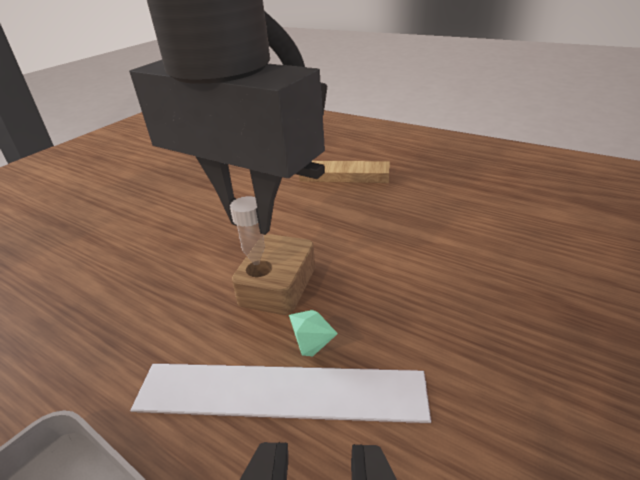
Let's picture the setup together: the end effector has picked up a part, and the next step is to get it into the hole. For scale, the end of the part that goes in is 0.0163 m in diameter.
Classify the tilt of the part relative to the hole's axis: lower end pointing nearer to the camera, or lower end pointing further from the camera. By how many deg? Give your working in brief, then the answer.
If it were straight, the part would be seen about 53° from end-on
It's seen about 52° from end-on
Its rear end leans 53 - 52 = 1° nearer to the camera, so its lower end points further from the camera
Answer: further, 1 deg
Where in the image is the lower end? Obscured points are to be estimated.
[256, 263]
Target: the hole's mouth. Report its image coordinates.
[259, 268]
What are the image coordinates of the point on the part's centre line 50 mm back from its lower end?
[245, 204]
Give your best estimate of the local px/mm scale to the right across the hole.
1.4
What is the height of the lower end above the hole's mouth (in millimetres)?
6.1 mm
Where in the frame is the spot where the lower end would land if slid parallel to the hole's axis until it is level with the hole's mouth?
[257, 269]
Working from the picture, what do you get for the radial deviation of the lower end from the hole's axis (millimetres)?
1.8 mm
